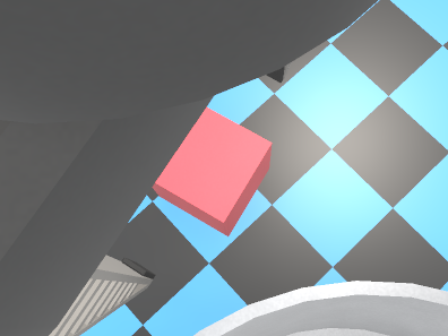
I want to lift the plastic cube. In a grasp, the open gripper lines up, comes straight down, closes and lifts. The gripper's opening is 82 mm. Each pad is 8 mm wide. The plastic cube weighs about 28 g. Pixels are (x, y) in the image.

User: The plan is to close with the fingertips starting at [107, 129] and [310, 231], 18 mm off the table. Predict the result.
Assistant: It's held firmly, and lifts cleanly.
